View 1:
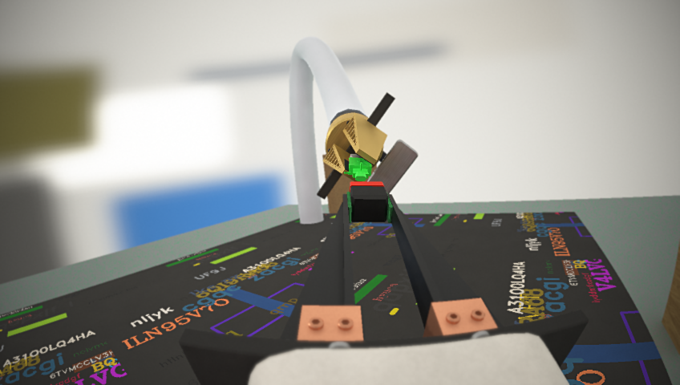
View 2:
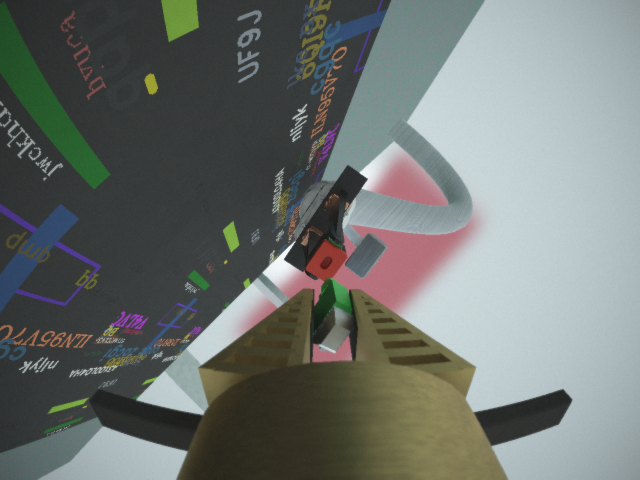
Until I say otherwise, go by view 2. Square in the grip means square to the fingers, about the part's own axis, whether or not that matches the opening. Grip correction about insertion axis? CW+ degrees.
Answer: -30°

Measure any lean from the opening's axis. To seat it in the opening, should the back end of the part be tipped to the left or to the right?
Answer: left

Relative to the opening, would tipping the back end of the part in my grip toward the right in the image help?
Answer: No

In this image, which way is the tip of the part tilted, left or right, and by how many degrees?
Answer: Left, 3 degrees

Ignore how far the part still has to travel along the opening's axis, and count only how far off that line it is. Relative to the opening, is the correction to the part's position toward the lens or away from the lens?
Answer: Toward the lens
